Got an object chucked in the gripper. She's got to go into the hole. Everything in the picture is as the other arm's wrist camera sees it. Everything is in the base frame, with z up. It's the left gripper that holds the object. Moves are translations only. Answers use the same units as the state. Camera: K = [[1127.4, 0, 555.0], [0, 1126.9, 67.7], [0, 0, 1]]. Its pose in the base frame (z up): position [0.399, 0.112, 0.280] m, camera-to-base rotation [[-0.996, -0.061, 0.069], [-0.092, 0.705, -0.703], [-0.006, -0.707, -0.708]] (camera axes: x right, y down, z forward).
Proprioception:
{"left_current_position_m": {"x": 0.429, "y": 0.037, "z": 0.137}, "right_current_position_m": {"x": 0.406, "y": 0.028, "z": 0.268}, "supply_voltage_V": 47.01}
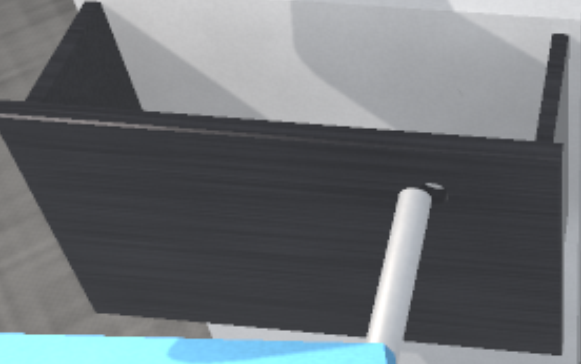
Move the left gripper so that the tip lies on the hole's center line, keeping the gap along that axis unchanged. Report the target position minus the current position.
{"x": -0.001, "y": 0.000, "z": -0.008}
